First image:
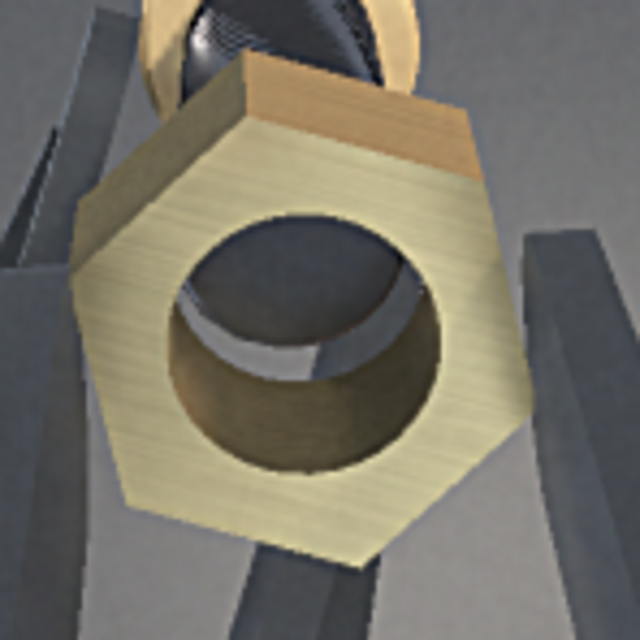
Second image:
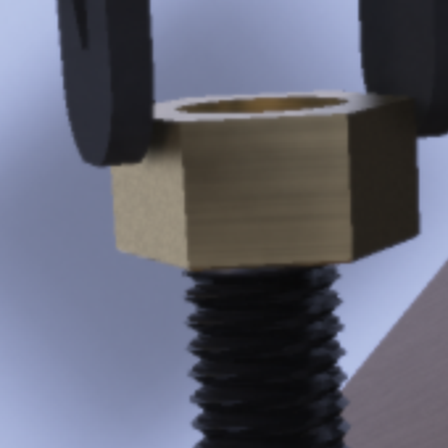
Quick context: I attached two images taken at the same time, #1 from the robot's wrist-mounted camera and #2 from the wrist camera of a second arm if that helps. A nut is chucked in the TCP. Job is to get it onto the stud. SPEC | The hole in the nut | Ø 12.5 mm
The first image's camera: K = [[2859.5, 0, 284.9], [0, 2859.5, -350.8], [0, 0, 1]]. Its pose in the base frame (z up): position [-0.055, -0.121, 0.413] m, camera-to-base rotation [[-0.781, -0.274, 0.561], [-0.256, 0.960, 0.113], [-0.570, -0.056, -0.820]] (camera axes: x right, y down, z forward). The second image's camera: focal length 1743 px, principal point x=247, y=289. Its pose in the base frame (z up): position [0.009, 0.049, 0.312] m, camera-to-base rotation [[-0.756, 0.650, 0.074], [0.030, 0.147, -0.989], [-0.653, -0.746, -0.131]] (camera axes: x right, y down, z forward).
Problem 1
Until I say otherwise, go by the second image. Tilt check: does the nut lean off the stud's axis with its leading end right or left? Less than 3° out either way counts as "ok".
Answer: ok
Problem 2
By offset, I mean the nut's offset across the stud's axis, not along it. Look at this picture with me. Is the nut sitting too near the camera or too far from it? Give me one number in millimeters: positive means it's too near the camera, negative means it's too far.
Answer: +0.8 mm
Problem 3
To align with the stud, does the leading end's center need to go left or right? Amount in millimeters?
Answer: Left, 0.7 mm
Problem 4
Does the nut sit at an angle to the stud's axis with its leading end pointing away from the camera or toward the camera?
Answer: Away
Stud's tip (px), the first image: x=289, y=237
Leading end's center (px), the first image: x=298, y=260
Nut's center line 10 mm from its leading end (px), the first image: x=303, y=343
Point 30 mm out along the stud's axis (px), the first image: x=304, y=491
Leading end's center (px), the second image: x=268, y=244
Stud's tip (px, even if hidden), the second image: x=259, y=252
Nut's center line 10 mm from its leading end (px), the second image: x=261, y=107
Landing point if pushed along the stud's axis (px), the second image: x=268, y=253
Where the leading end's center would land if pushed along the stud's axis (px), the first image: x=298, y=256
